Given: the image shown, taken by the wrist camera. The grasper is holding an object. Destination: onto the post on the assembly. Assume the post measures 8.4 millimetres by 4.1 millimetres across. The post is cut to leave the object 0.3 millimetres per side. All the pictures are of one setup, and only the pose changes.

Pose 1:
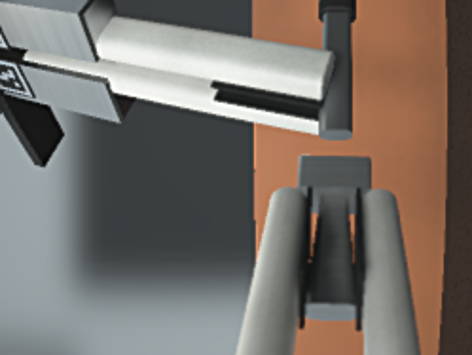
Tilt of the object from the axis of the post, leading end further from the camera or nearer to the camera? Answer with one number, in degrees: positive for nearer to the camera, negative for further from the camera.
0
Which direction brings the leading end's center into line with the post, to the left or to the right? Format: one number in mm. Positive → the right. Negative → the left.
0.0

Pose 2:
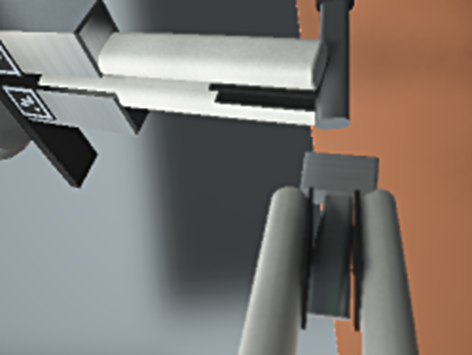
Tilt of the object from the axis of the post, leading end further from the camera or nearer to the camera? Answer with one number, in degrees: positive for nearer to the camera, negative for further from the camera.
15
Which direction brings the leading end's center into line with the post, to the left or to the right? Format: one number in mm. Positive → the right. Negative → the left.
-2.7

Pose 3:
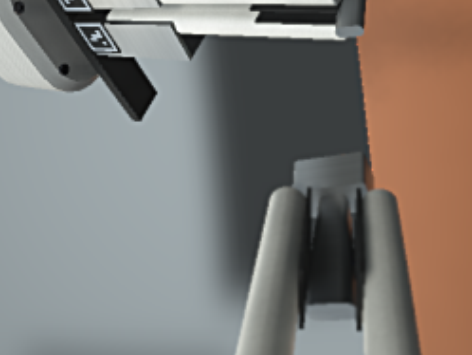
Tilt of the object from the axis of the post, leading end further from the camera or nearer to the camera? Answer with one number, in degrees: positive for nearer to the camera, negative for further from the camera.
-1
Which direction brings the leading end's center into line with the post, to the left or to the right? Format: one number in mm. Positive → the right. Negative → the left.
-0.1

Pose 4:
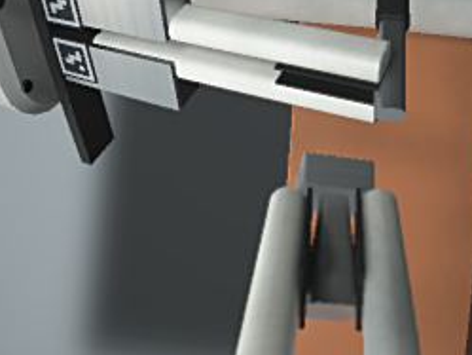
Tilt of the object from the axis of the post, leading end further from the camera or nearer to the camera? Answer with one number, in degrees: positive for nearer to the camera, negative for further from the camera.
9
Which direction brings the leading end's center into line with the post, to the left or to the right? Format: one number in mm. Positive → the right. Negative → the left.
12.0
